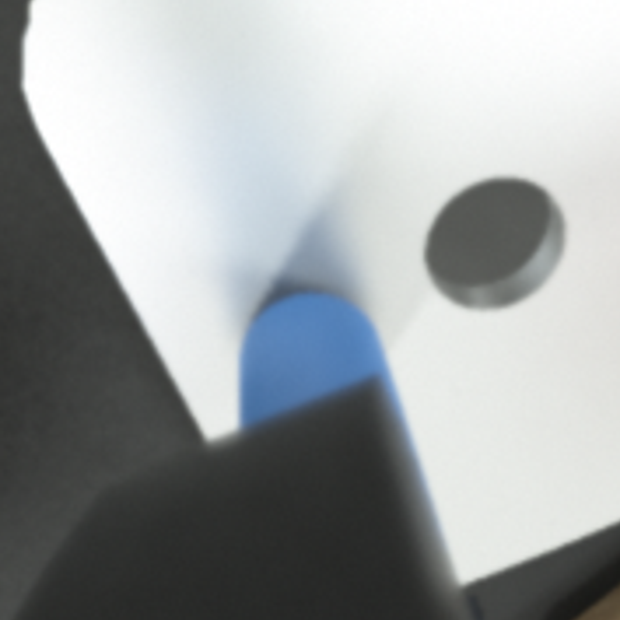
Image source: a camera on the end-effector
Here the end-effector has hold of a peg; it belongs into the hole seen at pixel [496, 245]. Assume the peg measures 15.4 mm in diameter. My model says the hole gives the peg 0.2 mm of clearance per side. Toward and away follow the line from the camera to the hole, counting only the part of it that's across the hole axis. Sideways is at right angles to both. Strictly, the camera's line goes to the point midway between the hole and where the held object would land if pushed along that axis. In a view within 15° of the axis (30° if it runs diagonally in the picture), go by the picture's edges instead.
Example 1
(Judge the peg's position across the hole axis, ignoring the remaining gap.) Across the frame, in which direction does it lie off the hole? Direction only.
left
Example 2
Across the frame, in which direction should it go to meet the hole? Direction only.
right
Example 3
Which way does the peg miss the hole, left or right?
left
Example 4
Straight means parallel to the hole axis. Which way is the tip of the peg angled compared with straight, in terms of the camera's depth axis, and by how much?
Away from the camera, 11°
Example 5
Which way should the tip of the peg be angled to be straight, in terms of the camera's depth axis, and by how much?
Toward the camera, 11°
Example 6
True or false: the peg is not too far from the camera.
False
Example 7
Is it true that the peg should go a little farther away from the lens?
No
